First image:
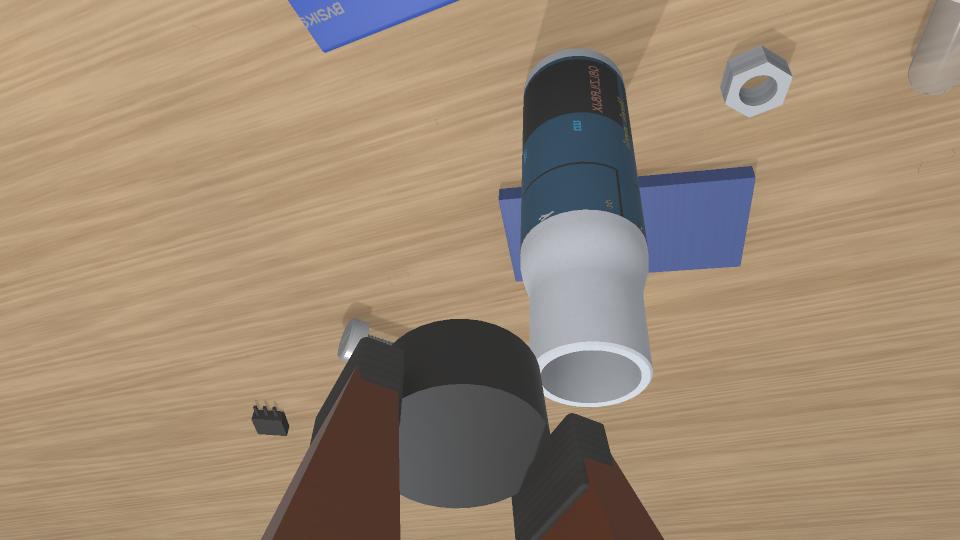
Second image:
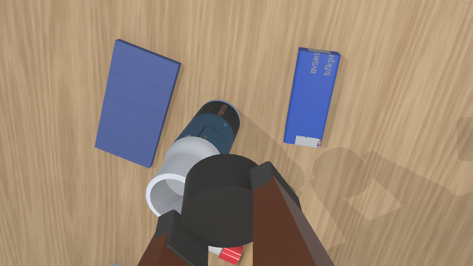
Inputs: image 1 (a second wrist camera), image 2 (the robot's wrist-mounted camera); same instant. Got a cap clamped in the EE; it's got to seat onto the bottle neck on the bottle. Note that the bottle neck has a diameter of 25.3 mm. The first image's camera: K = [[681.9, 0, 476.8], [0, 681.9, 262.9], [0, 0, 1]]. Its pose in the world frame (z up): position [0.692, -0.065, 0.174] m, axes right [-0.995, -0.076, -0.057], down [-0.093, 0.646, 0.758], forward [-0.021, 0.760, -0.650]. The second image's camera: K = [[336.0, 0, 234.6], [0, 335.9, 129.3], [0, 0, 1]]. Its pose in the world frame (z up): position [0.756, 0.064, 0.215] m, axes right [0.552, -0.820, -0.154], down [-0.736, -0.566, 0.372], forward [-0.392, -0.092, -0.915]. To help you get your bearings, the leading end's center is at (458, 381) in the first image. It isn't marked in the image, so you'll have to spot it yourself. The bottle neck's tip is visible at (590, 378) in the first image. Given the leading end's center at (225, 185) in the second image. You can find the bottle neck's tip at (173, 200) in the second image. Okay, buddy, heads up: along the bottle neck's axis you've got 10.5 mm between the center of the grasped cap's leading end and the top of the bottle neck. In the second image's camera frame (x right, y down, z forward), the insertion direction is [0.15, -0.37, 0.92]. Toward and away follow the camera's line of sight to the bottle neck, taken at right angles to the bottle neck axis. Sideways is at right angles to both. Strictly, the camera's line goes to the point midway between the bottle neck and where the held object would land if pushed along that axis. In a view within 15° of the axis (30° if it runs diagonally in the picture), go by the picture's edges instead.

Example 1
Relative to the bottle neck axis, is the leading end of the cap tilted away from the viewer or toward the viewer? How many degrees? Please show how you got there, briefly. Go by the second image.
Leading end at (225, 185)
10 mm back along its center line: (226, 205)
If it were straight, that would be at (220, 200)
The difference has a component of 2.8 px away from the viewer
At about 2.43 px/mm, that's 2.8 / 2.43 = 1.2 mm
Its rear end leans asin(1.2 / 10) = 7° that way, so its leading end points toward the viewer
Final answer: toward, 7°
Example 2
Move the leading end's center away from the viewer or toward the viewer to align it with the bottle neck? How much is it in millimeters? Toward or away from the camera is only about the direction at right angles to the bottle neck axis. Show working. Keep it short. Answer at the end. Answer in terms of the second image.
The second image: leading end at (225, 185), bottle neck at (173, 200)
The first image: leading end at (458, 381), bottle neck at (590, 378)
Let g be the gap along the axis, d the offset away from the second image's camera, and s the offset to the right in the second image
s ≈ 16.3 mm
In the second image it looks -13.6 mm out along the axis: 0.63 g + 0.78 d - 0.07 s = -13.6
In the first image it looks -0.1 mm out along the axis: 0.86 g + 0.03 d - 0.52 s = -0.1
Solving: g = 10.6 mm, d = -24.5 mm
Final answer: away, 24.5 mm
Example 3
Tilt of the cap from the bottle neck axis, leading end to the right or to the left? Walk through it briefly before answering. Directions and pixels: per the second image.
Leading end at (225, 185)
10 mm back along its center line: (226, 205)
If it were straight, that would be at (220, 200)
The difference has a component of 7.4 px to the right
At about 2.92 px/mm, that's 7.4 / 2.92 = 2.5 mm
Its rear end leans asin(2.5 / 10) = 14° that way, so its leading end points to the left
Final answer: left
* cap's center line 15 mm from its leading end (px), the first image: (460, 446)
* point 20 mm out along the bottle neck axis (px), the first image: (596, 470)
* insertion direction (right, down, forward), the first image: [0.06, -0.76, 0.65]
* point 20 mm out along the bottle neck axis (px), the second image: (155, 230)
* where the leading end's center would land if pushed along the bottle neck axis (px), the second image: (230, 171)
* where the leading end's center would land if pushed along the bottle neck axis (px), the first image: (462, 334)
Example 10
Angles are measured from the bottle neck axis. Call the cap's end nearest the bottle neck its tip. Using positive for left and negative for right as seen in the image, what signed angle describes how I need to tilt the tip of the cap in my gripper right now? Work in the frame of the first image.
-6°
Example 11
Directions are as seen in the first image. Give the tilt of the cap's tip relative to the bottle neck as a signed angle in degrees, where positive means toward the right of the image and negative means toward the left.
-6°
